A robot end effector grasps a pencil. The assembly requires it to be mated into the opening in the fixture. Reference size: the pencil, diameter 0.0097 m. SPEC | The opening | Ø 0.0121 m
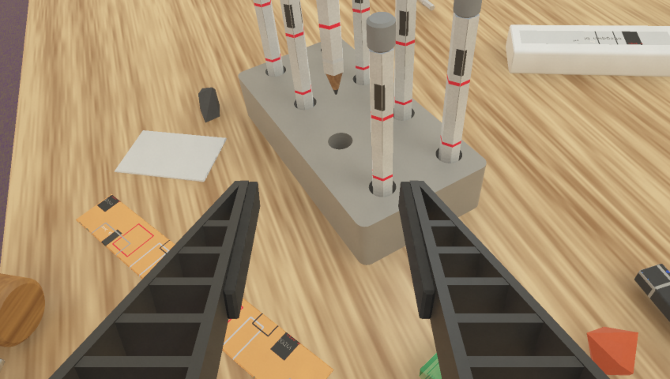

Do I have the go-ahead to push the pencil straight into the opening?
Yes. It's lined up and straight, so slide it straight in.
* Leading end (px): x=336, y=94
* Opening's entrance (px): x=340, y=140
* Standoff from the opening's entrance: 28.2 mm
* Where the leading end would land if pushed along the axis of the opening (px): x=340, y=140
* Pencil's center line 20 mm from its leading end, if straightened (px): x=332, y=55
